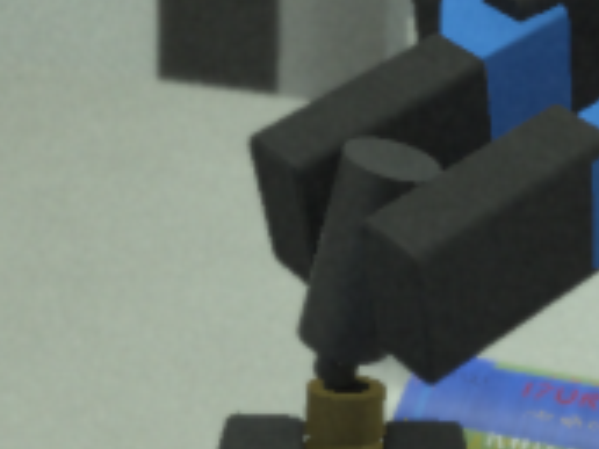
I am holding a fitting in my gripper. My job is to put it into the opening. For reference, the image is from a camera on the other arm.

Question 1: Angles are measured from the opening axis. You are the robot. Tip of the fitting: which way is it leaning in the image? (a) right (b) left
b
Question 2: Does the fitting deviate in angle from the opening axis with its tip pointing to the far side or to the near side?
far side
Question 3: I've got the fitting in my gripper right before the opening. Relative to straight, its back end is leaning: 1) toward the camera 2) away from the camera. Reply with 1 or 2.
1
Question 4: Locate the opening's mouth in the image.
[346, 386]
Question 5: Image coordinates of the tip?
[333, 374]
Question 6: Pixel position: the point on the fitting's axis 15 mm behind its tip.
[364, 262]
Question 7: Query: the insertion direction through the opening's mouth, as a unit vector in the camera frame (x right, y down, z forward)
[-0.05, 0.97, 0.24]
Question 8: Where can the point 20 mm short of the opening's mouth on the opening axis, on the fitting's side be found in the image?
[352, 218]
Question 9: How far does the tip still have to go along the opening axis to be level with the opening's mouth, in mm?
1.2 mm
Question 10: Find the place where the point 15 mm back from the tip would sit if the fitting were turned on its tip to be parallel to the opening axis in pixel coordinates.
[338, 249]
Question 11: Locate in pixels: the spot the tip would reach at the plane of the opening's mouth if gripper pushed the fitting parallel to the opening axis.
[333, 384]
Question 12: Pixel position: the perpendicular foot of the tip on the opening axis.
[346, 376]
